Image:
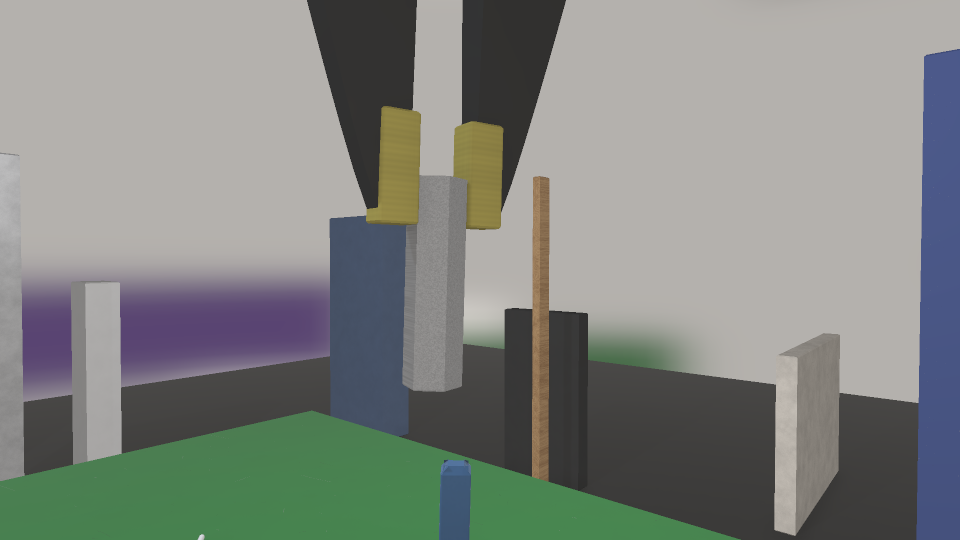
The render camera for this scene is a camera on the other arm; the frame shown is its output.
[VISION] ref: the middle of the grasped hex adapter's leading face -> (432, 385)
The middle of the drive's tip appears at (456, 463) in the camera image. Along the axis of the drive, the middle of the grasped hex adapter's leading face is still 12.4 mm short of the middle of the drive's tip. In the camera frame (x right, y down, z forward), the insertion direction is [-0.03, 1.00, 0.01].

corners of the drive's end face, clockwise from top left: (444, 458), (468, 459), (468, 467), (443, 467)
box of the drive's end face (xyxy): [443, 458, 468, 467]
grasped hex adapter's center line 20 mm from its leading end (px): (434, 303)
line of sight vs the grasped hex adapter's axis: 78 degrees
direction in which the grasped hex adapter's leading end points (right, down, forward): [-0.03, 1.00, 0.01]
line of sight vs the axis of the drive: 71 degrees
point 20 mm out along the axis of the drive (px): (458, 368)
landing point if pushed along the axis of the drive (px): (430, 436)
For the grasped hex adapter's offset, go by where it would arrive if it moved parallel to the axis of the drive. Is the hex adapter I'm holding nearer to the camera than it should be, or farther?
It's farther than it should be.
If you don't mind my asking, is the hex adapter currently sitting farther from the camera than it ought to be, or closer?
farther
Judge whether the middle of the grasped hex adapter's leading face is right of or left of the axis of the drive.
left
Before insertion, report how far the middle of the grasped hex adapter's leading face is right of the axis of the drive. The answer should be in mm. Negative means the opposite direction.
-5.9
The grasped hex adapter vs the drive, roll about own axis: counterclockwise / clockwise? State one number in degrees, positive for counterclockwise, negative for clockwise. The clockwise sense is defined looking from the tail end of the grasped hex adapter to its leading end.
26
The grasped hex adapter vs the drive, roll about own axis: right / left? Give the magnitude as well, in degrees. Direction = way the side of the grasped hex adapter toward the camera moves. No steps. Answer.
26 degrees right
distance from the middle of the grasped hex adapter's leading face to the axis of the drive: 19.1 mm
